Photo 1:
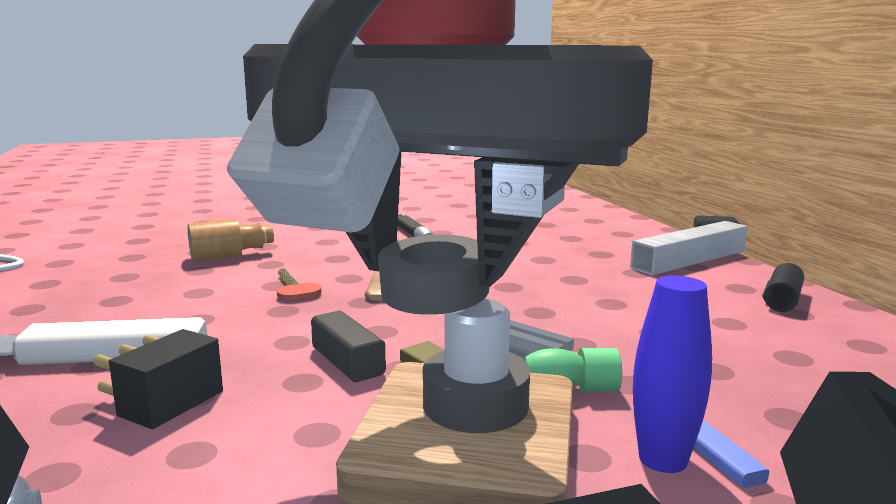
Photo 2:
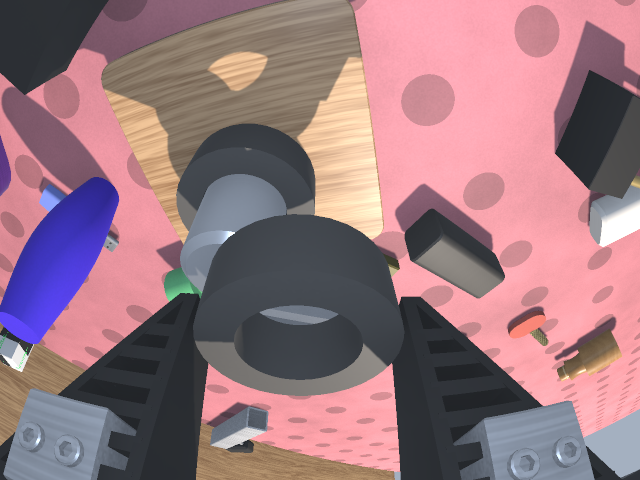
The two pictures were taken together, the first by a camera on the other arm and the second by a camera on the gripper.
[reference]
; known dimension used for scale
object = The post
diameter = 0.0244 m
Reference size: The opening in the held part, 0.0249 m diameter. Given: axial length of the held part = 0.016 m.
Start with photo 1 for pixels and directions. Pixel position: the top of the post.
[477, 307]
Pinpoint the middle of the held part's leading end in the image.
[435, 291]
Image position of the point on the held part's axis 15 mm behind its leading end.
[433, 254]
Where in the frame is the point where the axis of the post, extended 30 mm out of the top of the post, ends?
[478, 228]
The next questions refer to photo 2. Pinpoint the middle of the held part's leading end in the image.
[299, 290]
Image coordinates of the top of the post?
[227, 275]
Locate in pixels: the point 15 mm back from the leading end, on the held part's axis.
[298, 345]
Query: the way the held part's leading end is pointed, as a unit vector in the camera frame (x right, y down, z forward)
[-0.03, -0.61, 0.80]
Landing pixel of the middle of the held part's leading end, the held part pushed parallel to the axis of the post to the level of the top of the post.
[300, 277]
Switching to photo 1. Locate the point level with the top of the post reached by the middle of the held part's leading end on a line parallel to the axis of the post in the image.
[435, 300]
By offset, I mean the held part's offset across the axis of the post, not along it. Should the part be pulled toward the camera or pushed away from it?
pulled
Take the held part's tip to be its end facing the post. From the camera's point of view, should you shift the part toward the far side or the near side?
The near side
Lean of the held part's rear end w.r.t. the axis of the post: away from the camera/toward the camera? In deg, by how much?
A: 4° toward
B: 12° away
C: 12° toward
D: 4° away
A
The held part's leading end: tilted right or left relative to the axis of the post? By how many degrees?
right, 3°
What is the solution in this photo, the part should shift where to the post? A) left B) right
B
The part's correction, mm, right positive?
15.7 mm
